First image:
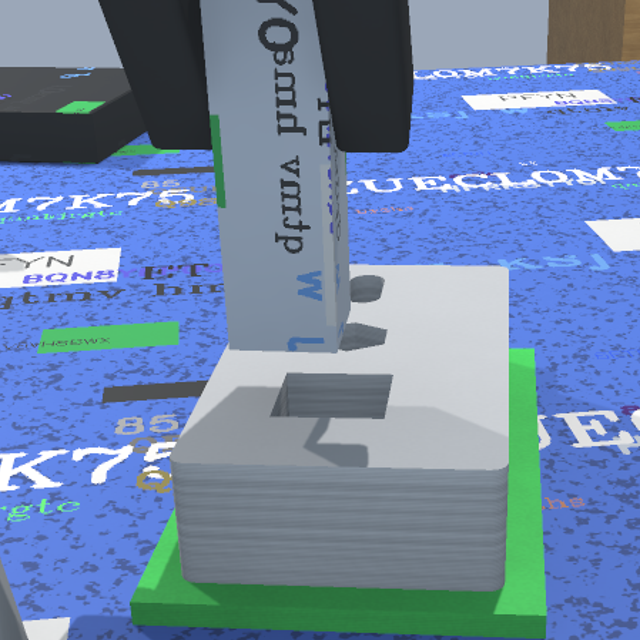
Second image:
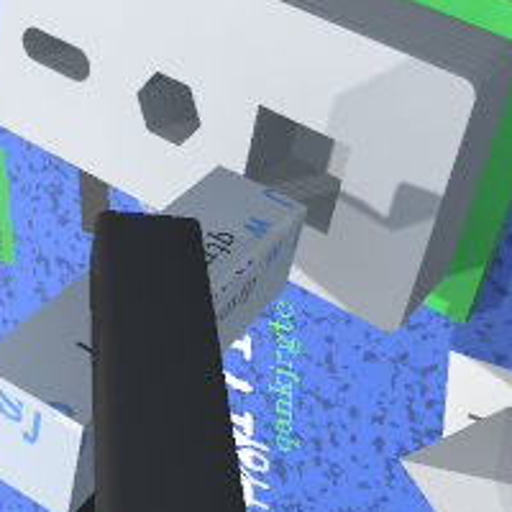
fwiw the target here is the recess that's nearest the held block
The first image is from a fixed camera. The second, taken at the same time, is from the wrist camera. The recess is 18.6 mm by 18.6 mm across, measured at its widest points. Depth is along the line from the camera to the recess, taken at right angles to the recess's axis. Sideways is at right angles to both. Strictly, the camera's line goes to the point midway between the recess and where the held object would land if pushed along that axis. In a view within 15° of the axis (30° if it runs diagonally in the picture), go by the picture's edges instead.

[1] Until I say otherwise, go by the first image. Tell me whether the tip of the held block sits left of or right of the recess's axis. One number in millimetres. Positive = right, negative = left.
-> -6
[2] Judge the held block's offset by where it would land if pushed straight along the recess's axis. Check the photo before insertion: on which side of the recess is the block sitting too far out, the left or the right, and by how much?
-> The left, 6 mm
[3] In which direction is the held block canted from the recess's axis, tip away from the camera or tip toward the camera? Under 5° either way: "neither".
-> neither
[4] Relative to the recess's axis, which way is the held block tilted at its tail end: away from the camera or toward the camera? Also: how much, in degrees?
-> Toward, 4°
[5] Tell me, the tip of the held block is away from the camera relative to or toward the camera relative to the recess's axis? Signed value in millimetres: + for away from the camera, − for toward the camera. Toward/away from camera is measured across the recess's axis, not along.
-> +1
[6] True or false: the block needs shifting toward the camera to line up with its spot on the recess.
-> True
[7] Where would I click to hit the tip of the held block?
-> (291, 329)
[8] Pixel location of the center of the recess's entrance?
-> (333, 394)
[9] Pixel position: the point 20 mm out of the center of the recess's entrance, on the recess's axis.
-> (329, 279)
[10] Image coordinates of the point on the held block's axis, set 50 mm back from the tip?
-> (273, 6)
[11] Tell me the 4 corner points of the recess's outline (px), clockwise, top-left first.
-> (286, 372), (393, 374), (384, 418), (269, 416)
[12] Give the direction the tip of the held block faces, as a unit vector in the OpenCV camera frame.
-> [0.02, 0.85, 0.53]
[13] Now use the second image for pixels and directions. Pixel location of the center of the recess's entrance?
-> (293, 170)
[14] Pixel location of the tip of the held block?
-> (252, 226)
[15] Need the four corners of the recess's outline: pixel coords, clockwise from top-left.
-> (258, 104), (351, 147), (327, 235), (240, 191)
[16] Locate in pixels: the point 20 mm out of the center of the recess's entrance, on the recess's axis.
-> (232, 215)
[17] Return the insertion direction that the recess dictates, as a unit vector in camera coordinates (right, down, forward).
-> [0.55, -0.36, 0.75]
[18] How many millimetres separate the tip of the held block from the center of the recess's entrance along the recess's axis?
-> 12 mm
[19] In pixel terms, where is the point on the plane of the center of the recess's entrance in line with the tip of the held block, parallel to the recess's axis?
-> (286, 200)
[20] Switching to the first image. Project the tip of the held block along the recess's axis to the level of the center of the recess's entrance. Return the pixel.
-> (295, 394)
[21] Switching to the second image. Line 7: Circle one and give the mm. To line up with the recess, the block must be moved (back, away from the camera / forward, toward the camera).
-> Forward, toward the camera, 5 mm
